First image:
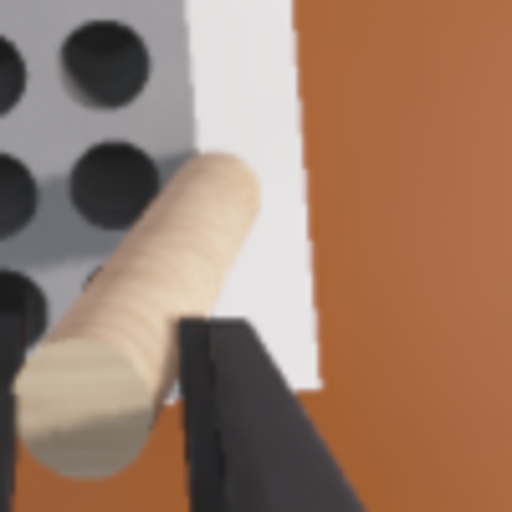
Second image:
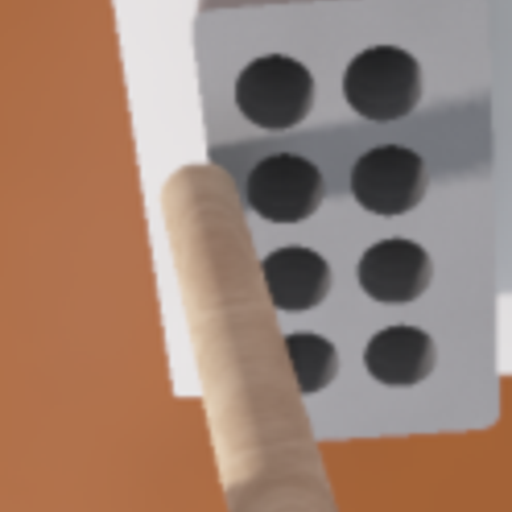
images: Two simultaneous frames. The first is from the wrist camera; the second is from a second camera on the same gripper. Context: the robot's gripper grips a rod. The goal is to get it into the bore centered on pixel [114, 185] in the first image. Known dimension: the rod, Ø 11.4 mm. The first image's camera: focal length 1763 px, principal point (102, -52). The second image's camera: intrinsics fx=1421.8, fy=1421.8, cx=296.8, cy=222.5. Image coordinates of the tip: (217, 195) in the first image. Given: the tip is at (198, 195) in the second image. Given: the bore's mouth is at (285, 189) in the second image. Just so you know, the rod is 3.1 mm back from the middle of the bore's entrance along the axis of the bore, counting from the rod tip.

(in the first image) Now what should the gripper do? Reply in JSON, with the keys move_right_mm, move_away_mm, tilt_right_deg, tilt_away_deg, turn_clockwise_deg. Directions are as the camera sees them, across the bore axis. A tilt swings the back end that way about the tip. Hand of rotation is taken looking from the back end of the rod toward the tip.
{"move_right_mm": -12.6, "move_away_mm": -2.1, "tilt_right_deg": 10, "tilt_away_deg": 6, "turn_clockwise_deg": 0}
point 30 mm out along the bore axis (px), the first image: (116, 259)
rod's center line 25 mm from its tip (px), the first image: (188, 241)
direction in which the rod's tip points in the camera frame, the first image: [0.19, -0.07, 0.98]
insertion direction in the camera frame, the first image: [0.00, -0.14, 0.99]
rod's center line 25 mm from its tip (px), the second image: (223, 290)
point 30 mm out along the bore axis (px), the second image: (283, 291)
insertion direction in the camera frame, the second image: [0.00, -0.47, 0.88]
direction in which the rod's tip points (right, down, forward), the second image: [-0.19, -0.52, 0.83]
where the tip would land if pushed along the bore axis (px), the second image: (199, 186)
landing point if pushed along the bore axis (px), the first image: (215, 188)
